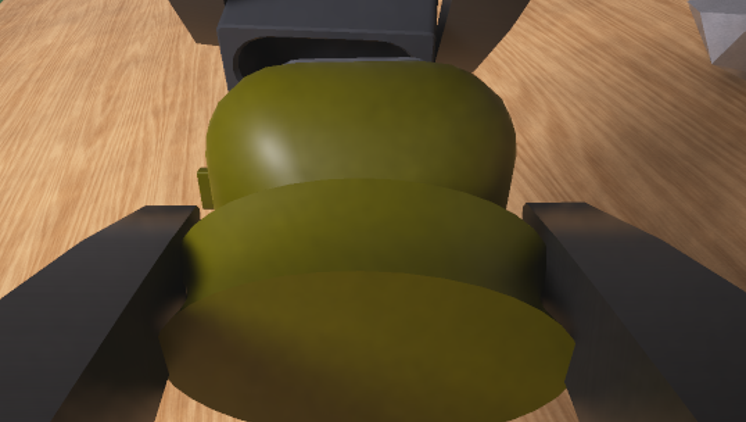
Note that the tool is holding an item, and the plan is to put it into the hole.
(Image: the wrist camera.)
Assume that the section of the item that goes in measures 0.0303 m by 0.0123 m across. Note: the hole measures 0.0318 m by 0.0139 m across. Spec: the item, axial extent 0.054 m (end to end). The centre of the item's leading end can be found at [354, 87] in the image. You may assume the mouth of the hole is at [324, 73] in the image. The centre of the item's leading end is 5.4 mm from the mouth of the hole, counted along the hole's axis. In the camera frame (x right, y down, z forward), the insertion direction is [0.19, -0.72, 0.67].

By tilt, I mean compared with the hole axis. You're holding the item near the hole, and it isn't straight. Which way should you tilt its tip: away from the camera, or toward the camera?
toward
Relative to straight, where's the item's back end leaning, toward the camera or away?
It's leaning toward the camera.
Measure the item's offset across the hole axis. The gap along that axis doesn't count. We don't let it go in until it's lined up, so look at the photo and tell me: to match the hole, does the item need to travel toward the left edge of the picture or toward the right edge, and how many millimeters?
Toward the left edge, 5.5 mm
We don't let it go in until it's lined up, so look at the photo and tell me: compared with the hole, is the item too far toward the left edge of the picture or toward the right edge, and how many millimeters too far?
Toward the right edge, 5.5 mm
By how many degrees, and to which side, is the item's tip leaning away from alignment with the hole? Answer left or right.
6 degrees, left
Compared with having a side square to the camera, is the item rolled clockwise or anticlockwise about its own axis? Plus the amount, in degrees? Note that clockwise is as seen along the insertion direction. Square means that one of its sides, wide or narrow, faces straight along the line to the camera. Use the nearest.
1° clockwise
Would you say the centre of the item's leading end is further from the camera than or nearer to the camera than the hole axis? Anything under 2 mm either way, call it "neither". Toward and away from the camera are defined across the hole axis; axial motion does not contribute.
nearer
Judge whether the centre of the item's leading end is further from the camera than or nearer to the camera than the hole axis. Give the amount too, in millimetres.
2.8 mm nearer
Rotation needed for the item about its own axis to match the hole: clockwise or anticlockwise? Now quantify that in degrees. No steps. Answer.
1° anticlockwise
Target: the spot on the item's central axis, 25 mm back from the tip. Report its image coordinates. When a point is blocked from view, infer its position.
[356, 188]
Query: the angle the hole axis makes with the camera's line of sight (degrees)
42
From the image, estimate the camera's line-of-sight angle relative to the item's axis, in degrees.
34
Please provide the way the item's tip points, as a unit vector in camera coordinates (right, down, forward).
[0.08, -0.63, 0.78]
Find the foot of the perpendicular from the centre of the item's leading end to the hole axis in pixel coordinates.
[320, 94]
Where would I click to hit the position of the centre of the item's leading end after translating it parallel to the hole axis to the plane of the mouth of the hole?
[358, 67]
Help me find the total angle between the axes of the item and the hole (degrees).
10
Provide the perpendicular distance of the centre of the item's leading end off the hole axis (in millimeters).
6.2
